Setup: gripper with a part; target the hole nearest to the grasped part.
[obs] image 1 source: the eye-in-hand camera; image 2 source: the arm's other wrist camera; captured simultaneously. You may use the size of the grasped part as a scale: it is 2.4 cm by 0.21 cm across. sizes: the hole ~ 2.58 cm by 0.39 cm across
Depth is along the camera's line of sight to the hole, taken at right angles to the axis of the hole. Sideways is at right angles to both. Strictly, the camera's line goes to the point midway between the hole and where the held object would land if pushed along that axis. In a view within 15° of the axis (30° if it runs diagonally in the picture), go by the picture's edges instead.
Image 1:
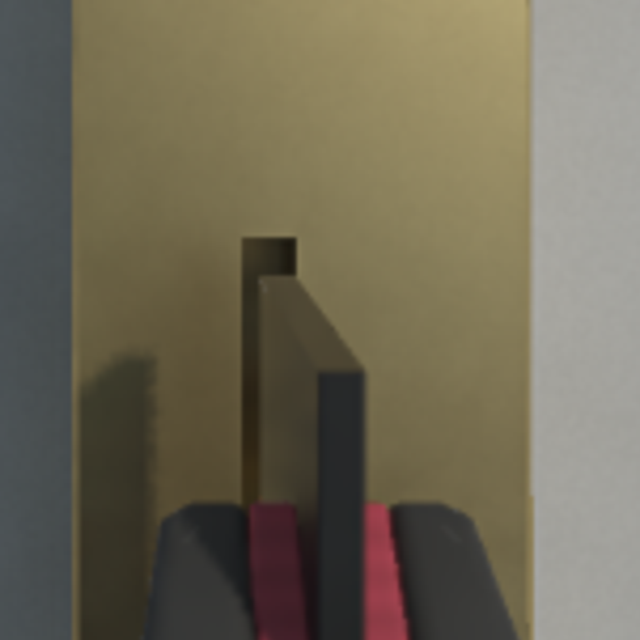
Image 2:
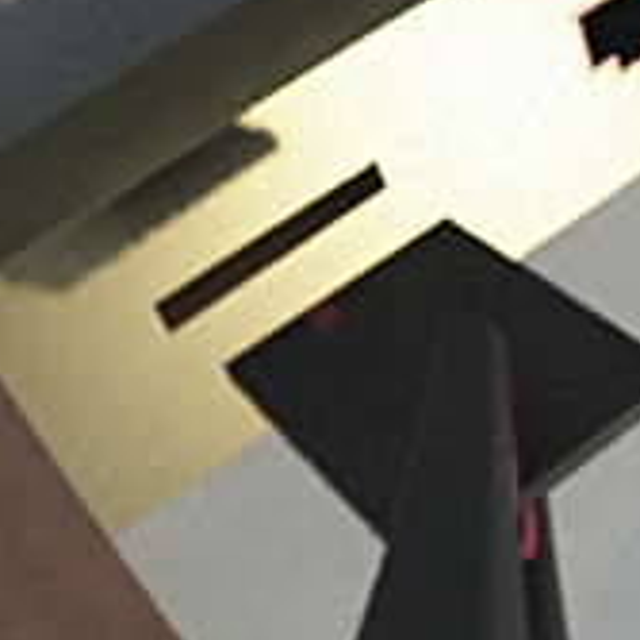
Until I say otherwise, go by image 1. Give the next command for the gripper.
It's lined up and straight, so push it straight in.
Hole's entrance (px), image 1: (269, 423)
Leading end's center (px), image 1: (277, 469)
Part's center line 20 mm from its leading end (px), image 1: (312, 565)
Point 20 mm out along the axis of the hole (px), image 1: (298, 496)
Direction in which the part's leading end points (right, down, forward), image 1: [0.00, 0.01, 1.00]
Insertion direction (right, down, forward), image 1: [0.00, 0.01, 1.00]
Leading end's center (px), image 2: (339, 295)
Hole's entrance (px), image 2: (274, 244)
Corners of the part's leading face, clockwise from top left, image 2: (220, 363), (445, 212), (452, 230), (229, 381)
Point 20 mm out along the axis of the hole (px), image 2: (379, 331)
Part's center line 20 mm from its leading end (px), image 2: (464, 399)
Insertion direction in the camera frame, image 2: [-0.56, -0.38, 0.74]
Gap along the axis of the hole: 13.4 mm
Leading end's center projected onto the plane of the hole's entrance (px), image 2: (271, 239)
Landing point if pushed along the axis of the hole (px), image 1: (260, 423)
